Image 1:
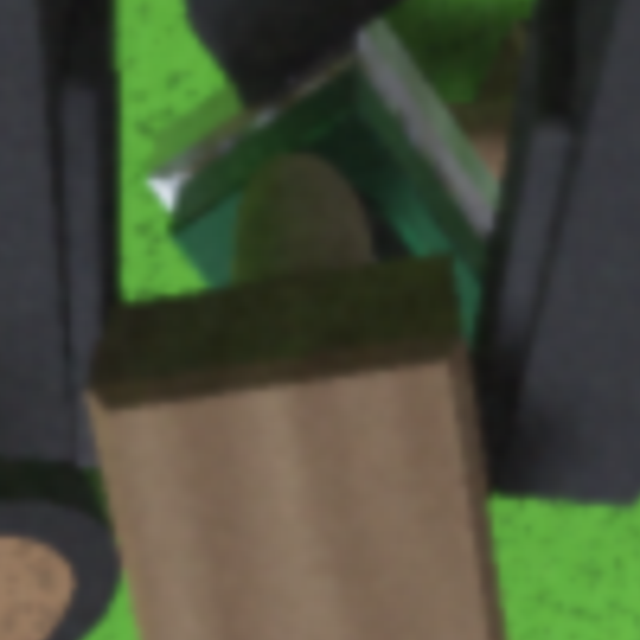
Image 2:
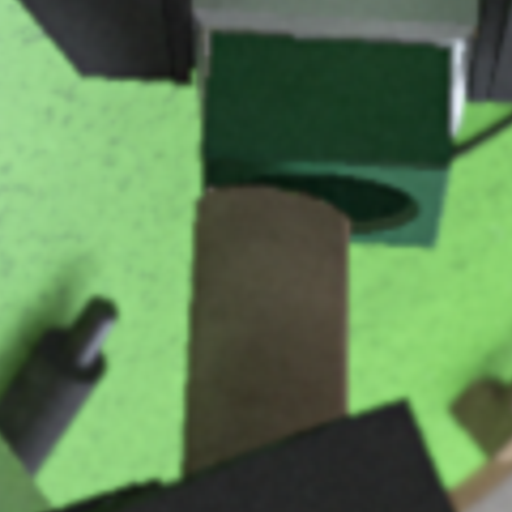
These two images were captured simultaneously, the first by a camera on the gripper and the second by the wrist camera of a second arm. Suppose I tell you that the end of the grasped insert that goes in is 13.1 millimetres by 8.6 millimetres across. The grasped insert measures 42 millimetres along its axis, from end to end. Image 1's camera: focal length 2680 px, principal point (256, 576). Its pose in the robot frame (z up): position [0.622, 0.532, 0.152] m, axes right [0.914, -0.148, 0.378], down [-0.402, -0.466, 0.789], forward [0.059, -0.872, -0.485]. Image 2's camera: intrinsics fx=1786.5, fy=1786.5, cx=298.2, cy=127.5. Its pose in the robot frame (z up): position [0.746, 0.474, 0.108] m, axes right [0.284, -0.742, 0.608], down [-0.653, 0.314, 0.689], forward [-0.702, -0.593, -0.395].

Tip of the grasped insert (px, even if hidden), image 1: (303, 249)
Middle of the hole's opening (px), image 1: (348, 289)
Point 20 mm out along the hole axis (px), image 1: (347, 401)
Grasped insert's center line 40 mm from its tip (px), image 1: (303, 523)
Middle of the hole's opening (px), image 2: (322, 204)
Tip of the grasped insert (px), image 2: (273, 210)
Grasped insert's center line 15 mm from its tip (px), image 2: (267, 391)
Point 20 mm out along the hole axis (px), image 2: (307, 450)
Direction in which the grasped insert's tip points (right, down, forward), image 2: [0.02, -0.88, 0.48]
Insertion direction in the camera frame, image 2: [0.06, -0.87, 0.48]
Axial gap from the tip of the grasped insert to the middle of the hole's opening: 0.4 mm
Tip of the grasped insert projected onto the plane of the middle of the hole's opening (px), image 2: (273, 205)
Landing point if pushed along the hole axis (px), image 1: (303, 247)
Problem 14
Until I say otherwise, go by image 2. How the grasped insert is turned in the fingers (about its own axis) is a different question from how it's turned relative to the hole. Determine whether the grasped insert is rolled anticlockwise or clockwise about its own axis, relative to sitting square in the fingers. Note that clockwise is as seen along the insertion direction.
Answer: Anticlockwise
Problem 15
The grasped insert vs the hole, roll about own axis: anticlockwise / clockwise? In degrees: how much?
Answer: Clockwise, 26°
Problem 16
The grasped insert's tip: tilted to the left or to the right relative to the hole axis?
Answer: Left
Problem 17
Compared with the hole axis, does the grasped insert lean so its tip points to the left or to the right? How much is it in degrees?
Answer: Left, 2°
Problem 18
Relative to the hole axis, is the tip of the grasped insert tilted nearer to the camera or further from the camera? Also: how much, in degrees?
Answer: 0°
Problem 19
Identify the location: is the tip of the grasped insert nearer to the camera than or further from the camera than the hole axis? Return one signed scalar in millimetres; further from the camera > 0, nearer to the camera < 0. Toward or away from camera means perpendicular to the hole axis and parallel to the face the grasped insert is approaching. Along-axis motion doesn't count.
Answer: +0.7
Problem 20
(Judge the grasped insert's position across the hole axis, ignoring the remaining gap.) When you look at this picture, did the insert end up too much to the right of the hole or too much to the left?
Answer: left
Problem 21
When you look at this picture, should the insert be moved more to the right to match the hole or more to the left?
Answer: right
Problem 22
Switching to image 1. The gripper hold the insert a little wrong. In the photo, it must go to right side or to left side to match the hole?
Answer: Right side
